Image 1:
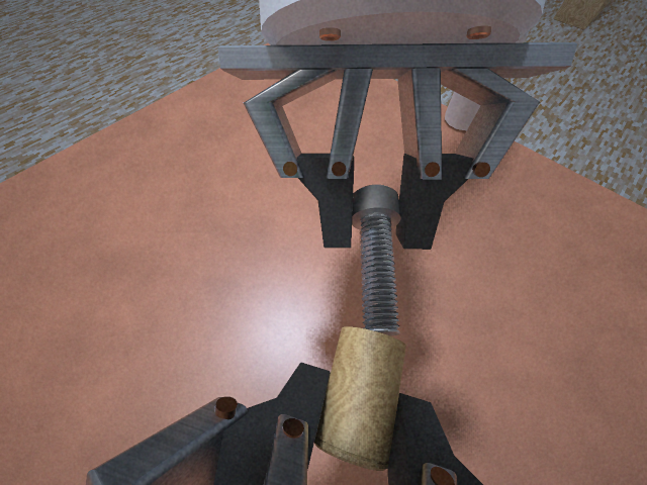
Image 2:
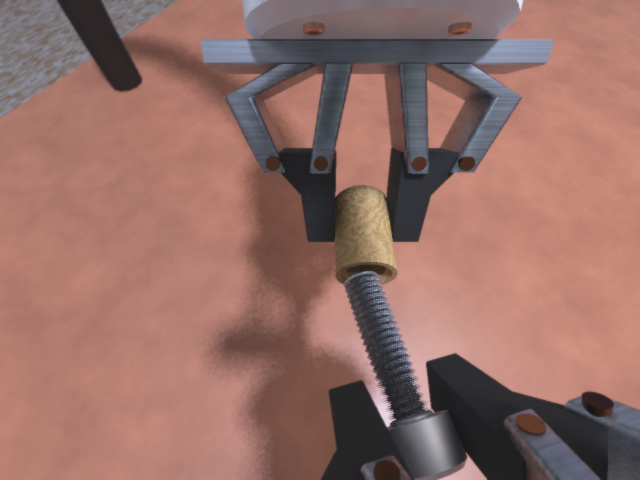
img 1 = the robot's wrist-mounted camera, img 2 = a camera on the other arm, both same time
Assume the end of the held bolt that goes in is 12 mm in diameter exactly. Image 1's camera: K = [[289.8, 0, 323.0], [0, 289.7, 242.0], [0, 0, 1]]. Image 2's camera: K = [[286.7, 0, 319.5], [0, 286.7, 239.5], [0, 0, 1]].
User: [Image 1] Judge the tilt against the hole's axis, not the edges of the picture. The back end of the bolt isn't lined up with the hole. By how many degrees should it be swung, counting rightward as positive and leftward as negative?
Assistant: +14.1°
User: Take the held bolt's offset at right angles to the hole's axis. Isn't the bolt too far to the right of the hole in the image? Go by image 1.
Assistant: Yes
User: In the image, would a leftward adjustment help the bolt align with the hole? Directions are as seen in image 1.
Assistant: Yes
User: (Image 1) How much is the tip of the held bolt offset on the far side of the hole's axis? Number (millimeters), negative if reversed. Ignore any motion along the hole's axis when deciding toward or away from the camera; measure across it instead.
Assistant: -0.6
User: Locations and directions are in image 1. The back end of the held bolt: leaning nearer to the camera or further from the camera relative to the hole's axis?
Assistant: Nearer
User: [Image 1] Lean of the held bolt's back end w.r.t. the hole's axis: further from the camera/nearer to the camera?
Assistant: Nearer
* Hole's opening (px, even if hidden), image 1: [372, 337]
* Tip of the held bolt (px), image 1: [381, 334]
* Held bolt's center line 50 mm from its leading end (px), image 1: [374, 200]
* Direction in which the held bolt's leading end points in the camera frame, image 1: [-0.03, 0.91, -0.42]
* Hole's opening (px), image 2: [366, 275]
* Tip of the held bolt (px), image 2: [360, 279]
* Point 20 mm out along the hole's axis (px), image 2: [371, 337]
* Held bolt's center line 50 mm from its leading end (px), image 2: [427, 464]
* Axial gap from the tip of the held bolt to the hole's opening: 1.6 mm
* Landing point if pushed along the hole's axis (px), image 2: [359, 274]
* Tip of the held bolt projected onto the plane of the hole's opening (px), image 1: [380, 339]
